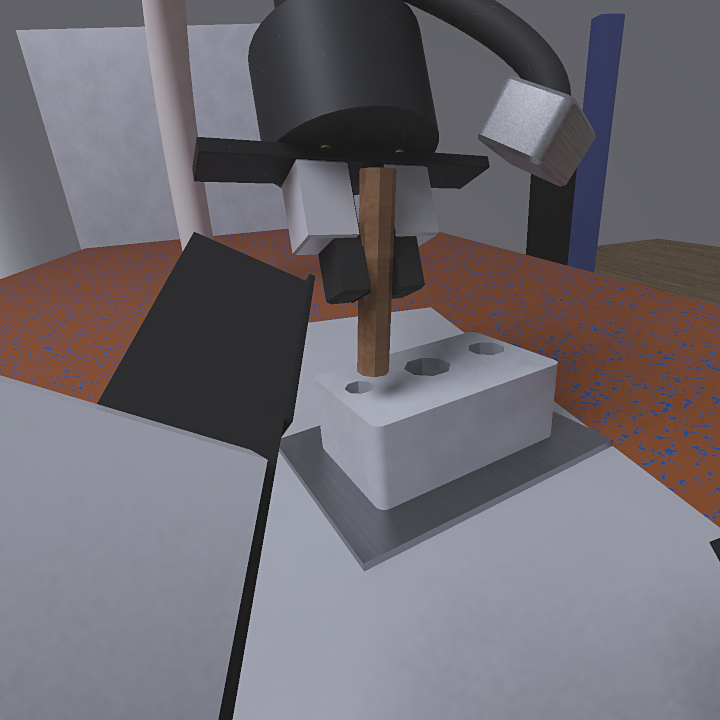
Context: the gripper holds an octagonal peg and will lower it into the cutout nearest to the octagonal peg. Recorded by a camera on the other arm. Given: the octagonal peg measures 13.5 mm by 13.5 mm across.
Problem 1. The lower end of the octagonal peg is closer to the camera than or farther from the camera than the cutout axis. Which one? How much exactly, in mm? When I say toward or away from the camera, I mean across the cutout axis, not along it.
closer, 12.6 mm
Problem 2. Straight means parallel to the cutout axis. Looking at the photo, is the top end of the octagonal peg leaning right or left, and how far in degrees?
Right, 5°
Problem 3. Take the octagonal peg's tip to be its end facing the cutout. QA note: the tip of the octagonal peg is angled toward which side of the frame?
Left
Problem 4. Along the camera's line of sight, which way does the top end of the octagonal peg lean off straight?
Away from the camera
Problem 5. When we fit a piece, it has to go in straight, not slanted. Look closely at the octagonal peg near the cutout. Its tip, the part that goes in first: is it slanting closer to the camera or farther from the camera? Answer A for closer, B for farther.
A
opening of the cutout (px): (359, 387)
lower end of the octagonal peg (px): (373, 371)
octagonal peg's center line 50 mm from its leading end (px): (375, 260)
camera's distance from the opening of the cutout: 22.3 cm
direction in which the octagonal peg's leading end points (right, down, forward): [-0.01, 0.94, 0.33]
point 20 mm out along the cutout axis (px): (356, 349)
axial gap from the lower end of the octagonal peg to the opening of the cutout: 13.5 mm
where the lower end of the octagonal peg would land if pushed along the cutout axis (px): (374, 397)
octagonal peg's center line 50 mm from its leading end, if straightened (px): (365, 261)
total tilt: 6°
